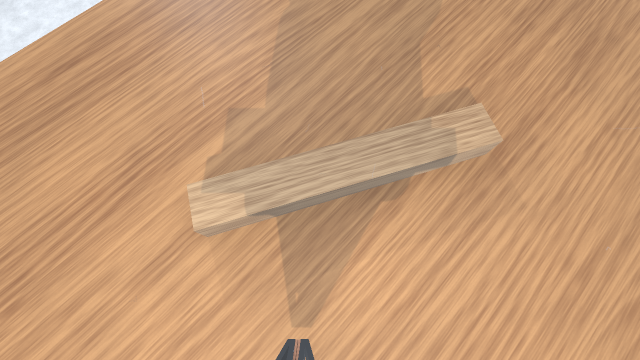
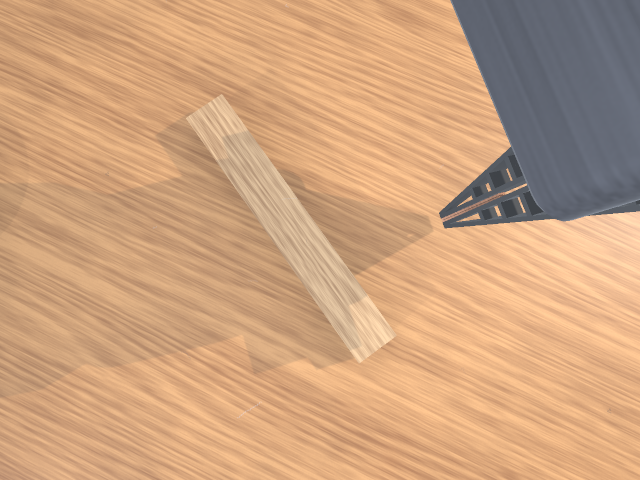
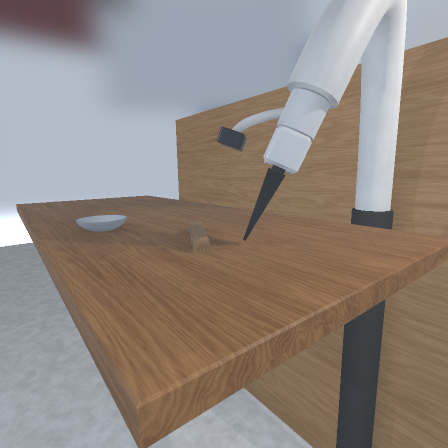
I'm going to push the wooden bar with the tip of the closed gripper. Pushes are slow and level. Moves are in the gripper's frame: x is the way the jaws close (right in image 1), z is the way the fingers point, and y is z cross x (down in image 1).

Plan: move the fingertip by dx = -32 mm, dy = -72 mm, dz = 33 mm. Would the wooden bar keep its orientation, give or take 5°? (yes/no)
no
